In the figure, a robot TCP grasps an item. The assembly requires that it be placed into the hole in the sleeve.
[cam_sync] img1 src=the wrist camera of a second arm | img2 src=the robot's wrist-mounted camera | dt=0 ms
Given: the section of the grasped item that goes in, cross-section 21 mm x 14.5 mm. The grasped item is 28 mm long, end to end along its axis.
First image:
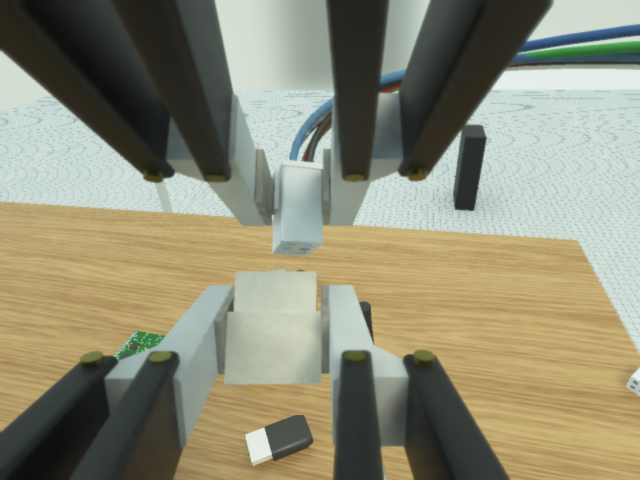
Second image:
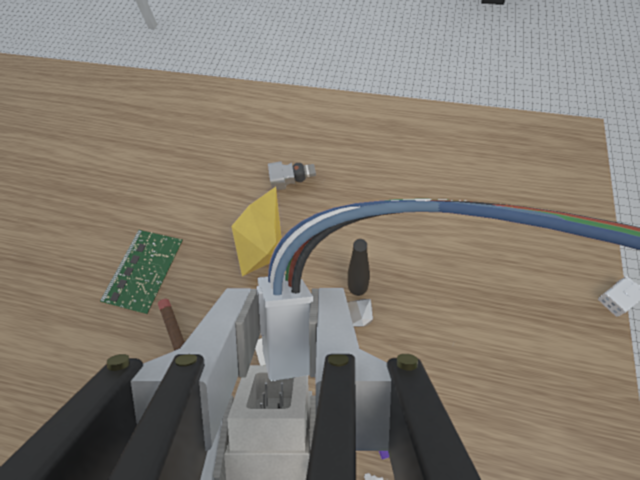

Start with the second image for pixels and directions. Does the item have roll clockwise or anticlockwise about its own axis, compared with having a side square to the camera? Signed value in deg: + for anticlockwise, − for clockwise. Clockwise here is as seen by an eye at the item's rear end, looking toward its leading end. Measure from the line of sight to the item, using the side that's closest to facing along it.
9

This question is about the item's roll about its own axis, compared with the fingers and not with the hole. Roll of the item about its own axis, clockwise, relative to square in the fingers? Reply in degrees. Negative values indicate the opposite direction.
-15

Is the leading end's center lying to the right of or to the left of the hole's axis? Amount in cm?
right, 0.54 cm

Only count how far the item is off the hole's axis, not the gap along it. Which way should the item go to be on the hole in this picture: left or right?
left

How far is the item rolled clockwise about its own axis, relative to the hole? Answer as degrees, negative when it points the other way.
-15

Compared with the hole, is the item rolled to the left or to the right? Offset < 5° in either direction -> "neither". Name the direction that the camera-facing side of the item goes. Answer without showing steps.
right

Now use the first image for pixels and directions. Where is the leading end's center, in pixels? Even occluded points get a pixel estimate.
(296, 248)

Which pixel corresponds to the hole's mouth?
(280, 279)

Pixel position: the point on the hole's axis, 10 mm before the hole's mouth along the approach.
(281, 251)

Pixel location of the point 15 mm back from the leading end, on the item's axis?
(296, 208)

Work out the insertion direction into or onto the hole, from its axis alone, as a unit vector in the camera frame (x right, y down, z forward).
[0.00, 0.97, -0.25]

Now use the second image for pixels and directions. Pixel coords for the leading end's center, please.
(286, 361)

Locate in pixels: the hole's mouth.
(271, 389)

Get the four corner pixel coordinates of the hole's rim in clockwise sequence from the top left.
(255, 372), (294, 372), (290, 408), (245, 408)

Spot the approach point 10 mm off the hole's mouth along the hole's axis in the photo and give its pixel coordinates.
(270, 364)

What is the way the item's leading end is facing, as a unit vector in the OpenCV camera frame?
[0.01, 0.97, 0.24]

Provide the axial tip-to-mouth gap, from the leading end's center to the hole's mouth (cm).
1.09 cm

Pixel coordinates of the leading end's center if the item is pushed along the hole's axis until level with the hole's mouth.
(286, 389)

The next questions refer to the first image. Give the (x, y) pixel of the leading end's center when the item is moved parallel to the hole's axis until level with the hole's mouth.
(296, 279)

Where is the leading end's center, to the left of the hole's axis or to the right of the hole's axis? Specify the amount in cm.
right, 0.54 cm

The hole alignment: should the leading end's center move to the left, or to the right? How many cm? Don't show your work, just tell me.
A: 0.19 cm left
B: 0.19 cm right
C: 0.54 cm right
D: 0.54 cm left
D
